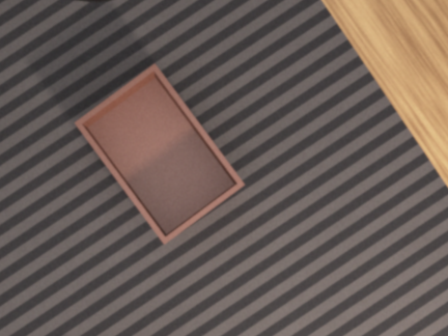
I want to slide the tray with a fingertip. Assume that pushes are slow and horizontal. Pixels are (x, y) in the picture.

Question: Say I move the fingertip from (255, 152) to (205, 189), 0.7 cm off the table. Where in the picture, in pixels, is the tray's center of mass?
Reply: (160, 155)

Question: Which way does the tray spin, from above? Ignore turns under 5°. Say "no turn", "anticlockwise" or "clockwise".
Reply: clockwise
